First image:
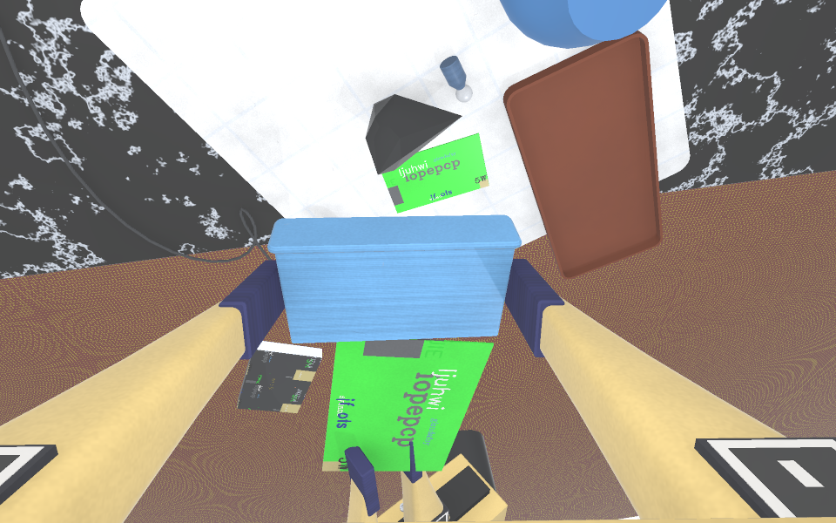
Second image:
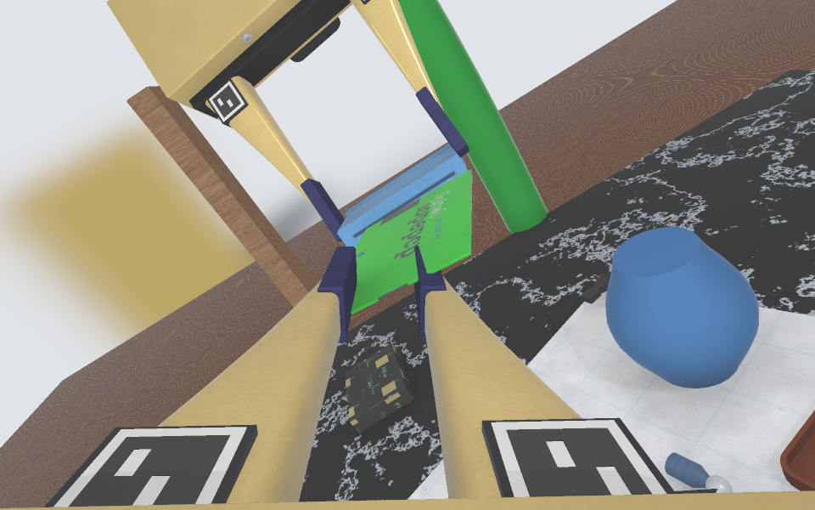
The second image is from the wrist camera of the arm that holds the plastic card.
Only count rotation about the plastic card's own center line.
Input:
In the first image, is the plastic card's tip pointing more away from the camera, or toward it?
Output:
toward

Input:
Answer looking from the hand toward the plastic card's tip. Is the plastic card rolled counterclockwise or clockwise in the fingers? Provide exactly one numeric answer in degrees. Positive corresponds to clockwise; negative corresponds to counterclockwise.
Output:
-32

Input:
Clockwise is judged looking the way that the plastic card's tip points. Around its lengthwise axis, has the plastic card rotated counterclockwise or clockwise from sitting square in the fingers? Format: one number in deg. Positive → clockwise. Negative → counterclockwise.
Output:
-32
